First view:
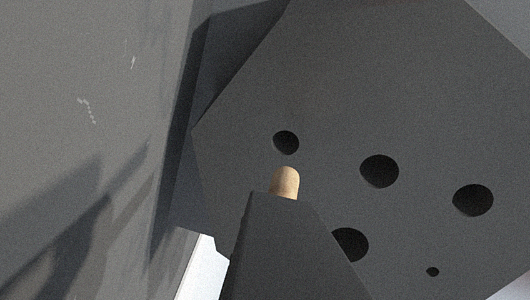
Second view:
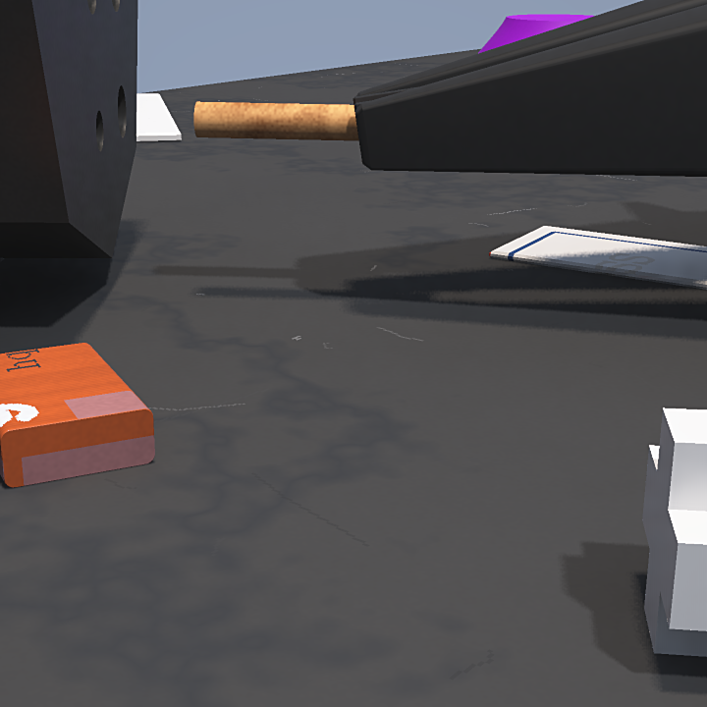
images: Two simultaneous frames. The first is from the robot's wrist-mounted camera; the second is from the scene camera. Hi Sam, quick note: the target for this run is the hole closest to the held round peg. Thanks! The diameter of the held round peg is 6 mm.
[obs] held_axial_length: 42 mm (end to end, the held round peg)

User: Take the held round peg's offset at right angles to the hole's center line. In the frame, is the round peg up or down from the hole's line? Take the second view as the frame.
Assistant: It's up from the line in the frame.
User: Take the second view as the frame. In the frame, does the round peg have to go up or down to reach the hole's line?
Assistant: It has to go down in the frame.
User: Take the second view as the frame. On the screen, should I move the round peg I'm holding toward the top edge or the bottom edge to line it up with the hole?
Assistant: bottom
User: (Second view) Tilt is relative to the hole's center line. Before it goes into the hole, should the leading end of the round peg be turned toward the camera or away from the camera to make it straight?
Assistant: toward
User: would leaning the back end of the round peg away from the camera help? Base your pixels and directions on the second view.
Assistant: yes
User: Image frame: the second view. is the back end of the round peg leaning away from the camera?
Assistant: no
